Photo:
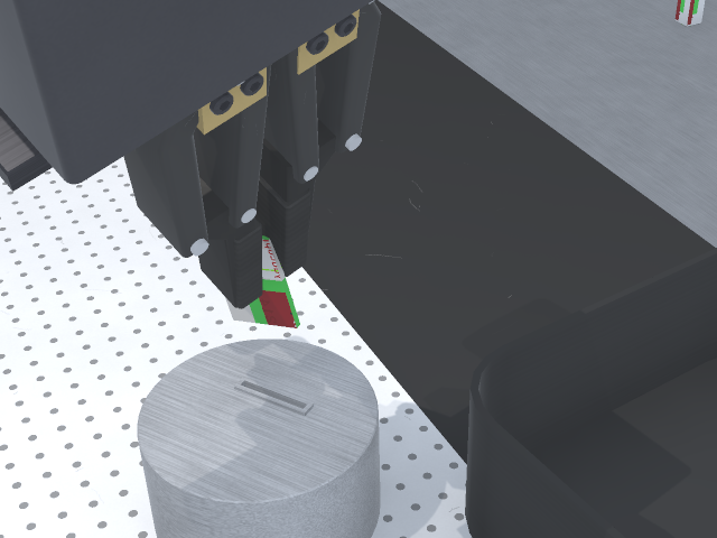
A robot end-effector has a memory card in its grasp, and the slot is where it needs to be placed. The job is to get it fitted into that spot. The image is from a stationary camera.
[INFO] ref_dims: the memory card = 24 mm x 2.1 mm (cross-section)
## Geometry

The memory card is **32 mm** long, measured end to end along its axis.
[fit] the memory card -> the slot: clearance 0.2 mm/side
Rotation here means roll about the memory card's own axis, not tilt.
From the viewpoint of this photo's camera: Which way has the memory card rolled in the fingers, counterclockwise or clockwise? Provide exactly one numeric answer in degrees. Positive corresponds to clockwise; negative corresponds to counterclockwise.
-25
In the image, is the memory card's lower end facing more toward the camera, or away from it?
Away
